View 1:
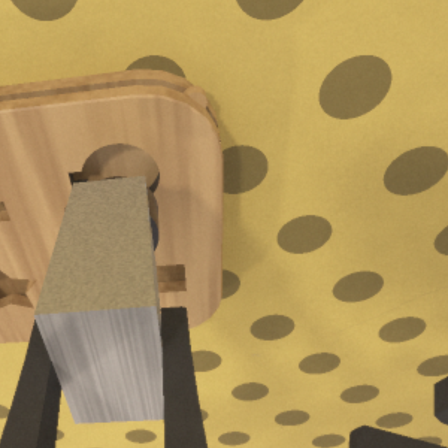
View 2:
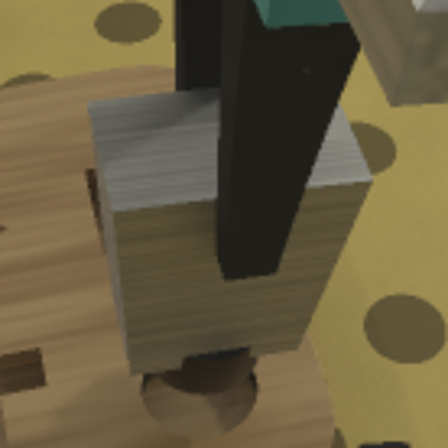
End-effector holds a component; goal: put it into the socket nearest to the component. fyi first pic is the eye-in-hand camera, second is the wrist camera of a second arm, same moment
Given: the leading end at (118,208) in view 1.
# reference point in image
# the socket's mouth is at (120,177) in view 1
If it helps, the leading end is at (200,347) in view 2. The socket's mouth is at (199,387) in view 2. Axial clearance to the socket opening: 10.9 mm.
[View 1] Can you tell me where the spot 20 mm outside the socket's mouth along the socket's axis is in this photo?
(117,239)

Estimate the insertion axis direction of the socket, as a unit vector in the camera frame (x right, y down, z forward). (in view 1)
[0.03, -0.76, 0.64]

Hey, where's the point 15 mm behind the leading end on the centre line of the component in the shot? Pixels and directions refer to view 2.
(208,284)

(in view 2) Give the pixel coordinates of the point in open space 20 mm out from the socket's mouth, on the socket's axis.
(198,311)

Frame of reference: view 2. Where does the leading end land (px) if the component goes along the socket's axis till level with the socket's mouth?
(201,386)

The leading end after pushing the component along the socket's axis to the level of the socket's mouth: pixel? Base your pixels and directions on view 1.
(120,176)

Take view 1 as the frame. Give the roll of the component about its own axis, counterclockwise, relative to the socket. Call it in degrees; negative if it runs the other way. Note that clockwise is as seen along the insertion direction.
0

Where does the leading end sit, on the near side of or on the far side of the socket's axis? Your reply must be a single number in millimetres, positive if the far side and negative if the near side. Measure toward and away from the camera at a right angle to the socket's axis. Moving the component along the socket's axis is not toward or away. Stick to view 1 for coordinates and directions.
-0.3

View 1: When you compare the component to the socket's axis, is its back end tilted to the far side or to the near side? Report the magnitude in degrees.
4° to the near side

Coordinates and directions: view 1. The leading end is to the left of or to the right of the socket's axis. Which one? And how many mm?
0.0 mm
